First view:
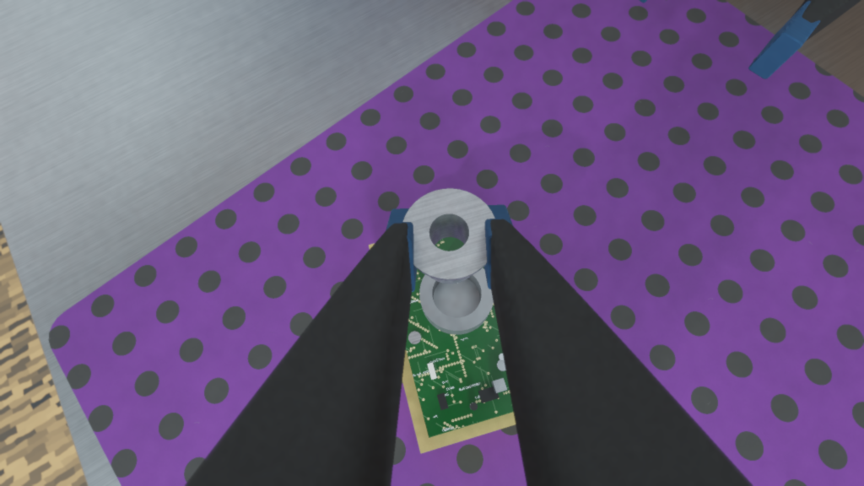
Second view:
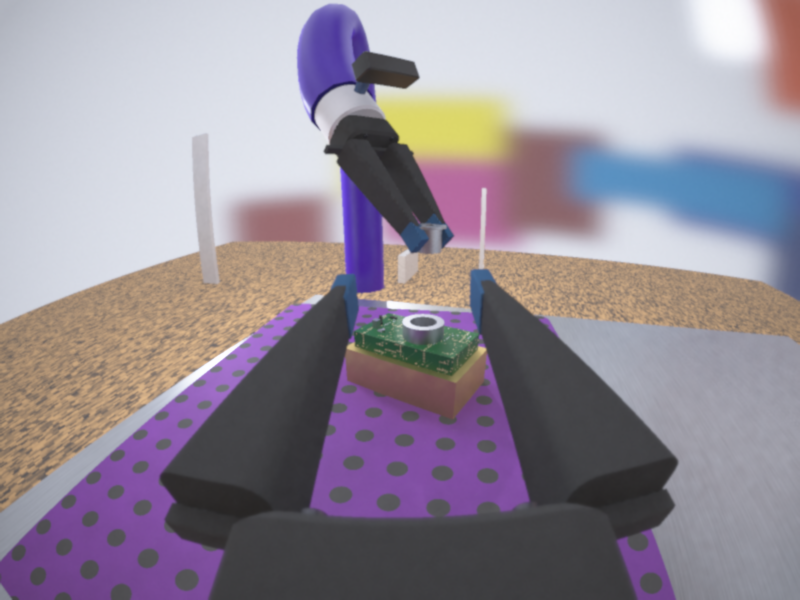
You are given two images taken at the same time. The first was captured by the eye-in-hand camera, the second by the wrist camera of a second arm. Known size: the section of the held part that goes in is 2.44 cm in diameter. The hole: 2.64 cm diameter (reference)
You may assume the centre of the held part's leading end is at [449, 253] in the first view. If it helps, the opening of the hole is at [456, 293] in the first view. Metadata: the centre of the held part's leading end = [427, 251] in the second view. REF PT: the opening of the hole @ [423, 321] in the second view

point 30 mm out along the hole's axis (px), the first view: [457, 279]
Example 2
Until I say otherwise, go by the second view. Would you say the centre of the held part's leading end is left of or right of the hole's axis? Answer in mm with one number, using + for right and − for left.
3.0
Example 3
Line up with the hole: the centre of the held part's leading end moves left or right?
left
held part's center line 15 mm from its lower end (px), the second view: [428, 235]
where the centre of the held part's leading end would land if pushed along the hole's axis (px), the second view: [426, 320]
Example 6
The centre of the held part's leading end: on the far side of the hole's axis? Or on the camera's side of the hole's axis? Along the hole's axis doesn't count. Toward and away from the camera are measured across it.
far side
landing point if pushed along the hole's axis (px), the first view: [449, 292]
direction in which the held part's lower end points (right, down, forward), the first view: [0.05, 0.33, 0.94]
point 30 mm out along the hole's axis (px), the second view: [423, 291]
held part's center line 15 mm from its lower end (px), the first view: [449, 240]
